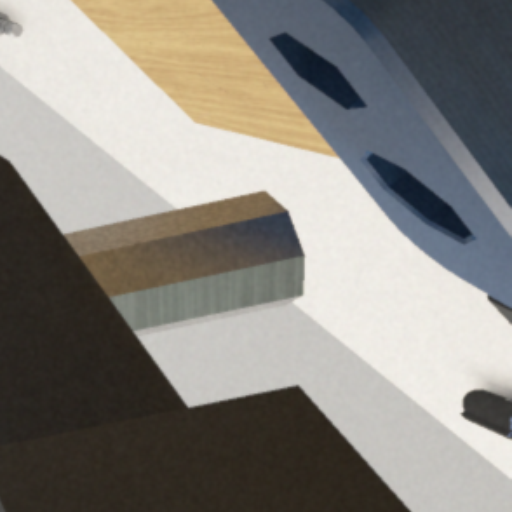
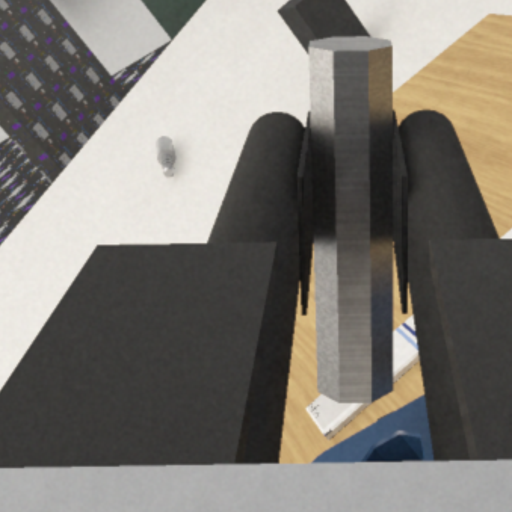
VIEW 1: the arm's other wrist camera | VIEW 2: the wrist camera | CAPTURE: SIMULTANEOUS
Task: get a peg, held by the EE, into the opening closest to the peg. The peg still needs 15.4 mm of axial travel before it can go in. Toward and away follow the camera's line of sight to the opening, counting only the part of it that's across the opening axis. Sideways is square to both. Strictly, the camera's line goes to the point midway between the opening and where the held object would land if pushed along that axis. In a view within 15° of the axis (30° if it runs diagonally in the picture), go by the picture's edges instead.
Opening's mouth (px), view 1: [415, 197]
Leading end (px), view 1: [275, 248]
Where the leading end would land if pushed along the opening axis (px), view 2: [397, 435]
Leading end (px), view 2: [355, 383]

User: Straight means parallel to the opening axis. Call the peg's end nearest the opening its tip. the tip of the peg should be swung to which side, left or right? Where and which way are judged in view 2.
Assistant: right

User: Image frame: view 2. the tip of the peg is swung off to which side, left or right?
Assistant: left
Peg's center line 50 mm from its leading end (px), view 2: [351, 138]

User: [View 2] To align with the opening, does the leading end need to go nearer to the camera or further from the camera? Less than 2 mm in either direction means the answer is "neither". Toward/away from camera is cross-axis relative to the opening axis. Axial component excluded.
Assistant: Nearer

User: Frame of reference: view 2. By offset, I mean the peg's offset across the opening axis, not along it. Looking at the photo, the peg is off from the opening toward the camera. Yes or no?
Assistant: No
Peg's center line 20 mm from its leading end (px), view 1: [125, 280]
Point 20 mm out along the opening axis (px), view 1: [290, 306]
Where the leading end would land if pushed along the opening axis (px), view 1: [368, 165]
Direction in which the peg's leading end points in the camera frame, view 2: [0.01, 0.96, 0.27]

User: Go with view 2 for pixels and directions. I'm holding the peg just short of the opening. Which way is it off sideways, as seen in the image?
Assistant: Right.

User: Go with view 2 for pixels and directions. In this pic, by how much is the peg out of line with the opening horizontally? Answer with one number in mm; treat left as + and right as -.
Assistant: -5 mm
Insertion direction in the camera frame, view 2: [0.55, 0.76, 0.34]
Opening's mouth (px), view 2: [388, 464]
